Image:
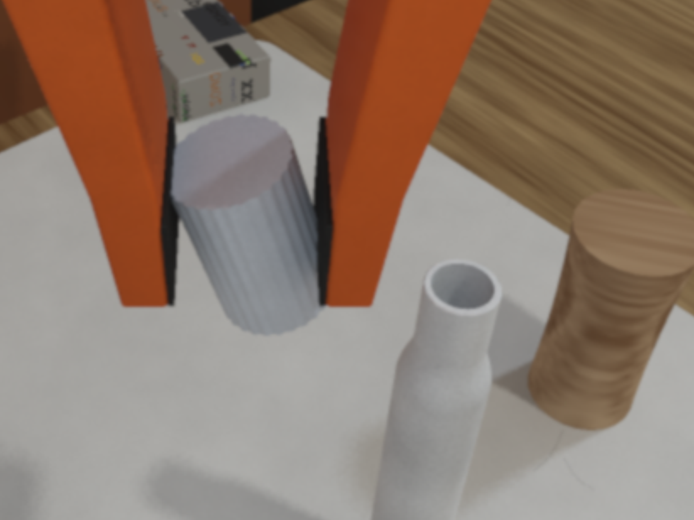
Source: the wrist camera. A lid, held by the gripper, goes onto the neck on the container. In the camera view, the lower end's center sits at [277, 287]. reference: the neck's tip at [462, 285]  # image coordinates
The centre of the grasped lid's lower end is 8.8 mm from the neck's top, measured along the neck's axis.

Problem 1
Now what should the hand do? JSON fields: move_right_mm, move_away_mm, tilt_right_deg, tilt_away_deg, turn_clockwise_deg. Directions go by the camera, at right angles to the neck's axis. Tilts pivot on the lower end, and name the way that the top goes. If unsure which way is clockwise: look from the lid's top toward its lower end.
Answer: {"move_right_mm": 32.0, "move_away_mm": 15.0, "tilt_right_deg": 15, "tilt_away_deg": 7, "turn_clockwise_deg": 0}
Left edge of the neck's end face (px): [423, 280]
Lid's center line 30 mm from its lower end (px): [228, 163]
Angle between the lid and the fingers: 16 degrees
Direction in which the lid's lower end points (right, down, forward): [0.27, 0.65, 0.71]
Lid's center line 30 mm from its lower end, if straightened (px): [282, 149]
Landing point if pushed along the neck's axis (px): [276, 322]
